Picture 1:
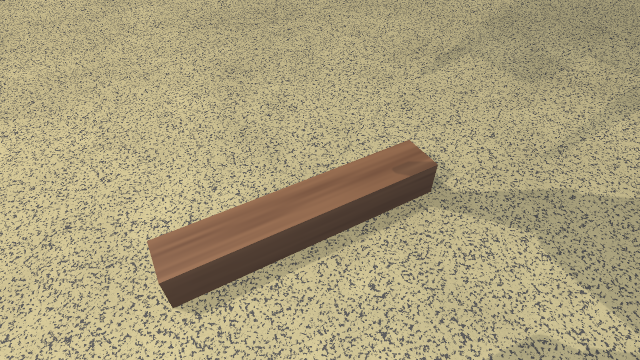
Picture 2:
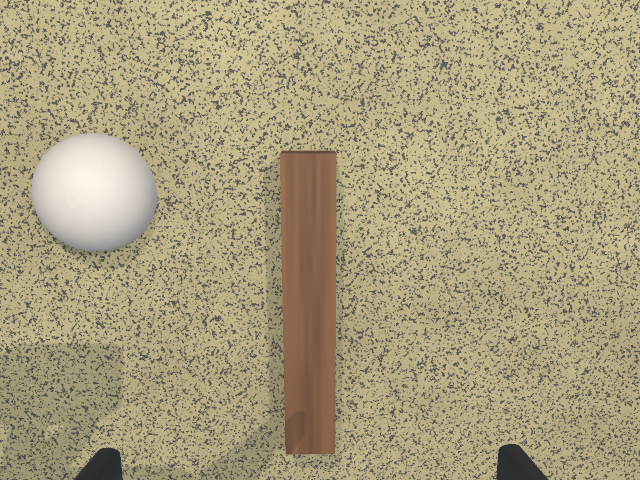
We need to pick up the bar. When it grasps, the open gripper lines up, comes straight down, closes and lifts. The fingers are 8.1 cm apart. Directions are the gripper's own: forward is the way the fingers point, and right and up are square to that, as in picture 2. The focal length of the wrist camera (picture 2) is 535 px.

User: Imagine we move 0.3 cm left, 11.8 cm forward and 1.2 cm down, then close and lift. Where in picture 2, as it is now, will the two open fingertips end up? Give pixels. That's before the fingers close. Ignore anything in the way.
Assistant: (210, 317) and (396, 316)

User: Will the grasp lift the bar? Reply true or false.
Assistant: true

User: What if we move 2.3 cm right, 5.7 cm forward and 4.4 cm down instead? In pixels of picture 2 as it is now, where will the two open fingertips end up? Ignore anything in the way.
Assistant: (259, 473) and (497, 470)

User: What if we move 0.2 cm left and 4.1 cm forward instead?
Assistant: (163, 375) and (442, 373)

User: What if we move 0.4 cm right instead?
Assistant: (141, 467) and (516, 463)

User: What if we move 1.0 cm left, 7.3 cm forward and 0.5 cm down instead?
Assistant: (167, 344) and (398, 343)
